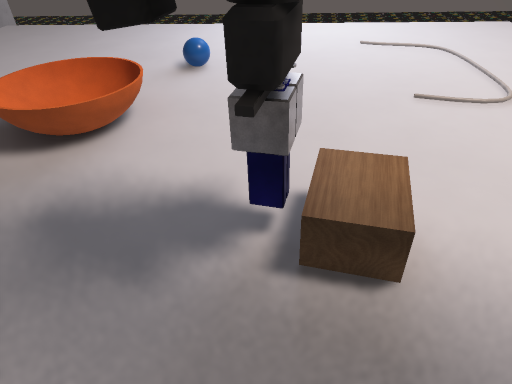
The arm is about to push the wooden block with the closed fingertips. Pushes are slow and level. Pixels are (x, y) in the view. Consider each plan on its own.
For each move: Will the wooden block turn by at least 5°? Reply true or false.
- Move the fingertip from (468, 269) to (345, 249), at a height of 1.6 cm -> true
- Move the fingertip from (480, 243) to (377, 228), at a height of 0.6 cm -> false
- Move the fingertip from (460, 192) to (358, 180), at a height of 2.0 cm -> true
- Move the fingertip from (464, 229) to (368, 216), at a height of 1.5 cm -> false
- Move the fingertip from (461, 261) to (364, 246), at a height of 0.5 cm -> true
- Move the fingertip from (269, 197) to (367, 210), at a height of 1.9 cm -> false
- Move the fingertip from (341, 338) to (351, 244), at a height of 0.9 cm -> false
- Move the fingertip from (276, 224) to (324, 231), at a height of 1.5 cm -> true
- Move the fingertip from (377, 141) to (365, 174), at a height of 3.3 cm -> false
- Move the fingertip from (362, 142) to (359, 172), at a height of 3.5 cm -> false
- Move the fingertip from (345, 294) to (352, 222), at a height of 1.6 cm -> false
